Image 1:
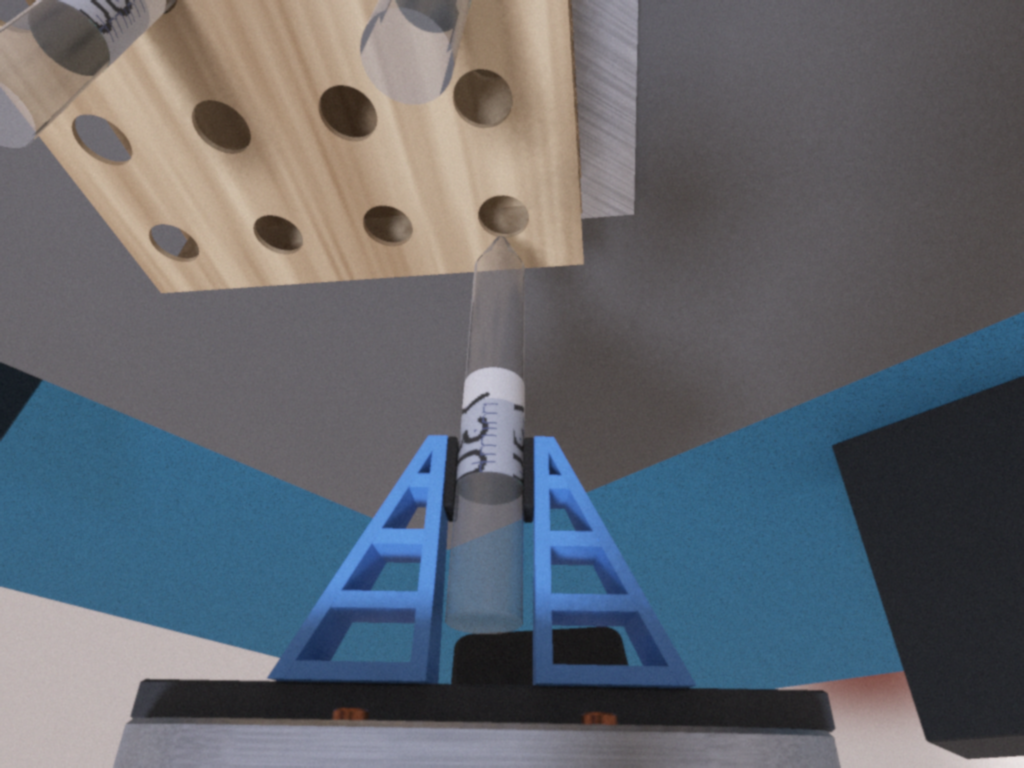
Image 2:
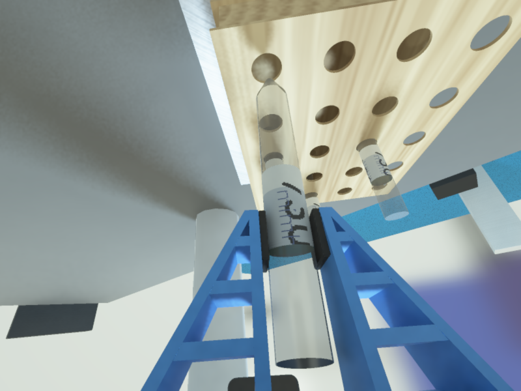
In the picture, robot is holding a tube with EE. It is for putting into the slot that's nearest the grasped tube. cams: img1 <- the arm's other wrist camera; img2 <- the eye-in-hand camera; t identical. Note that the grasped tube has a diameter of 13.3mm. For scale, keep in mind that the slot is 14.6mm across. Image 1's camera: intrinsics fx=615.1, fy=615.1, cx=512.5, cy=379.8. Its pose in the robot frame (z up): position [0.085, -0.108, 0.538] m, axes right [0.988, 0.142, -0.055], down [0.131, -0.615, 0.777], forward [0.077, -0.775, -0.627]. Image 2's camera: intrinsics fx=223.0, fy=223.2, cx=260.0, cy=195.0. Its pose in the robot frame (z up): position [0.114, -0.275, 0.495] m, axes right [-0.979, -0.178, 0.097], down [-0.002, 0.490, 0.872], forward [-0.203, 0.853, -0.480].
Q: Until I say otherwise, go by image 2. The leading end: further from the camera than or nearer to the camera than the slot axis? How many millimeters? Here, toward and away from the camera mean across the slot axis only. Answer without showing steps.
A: nearer, 0.4 mm
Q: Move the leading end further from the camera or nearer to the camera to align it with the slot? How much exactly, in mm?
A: further, 0.4 mm
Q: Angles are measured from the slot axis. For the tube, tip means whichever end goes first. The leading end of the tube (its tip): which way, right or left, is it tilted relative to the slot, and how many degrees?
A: Right, 2.2°
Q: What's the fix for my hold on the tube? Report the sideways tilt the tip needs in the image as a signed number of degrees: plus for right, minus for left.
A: -2.2°
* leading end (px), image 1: (500, 240)
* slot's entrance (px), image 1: (503, 217)
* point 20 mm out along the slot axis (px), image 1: (498, 263)
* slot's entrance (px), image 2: (266, 69)
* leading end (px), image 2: (269, 81)
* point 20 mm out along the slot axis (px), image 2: (271, 97)
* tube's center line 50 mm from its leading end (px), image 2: (280, 173)
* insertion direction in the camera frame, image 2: [-0.10, -0.87, 0.48]
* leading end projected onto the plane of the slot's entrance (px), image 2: (266, 68)
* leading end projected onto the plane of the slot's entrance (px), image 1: (503, 218)
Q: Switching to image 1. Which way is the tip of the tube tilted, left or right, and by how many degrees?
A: Left, 2.2 degrees
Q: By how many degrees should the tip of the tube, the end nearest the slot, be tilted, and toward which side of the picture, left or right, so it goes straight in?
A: 2.2° to the right
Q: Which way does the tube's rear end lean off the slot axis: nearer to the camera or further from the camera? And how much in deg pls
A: nearer, 0.2°
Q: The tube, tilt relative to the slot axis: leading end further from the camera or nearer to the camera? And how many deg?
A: further, 0.2°
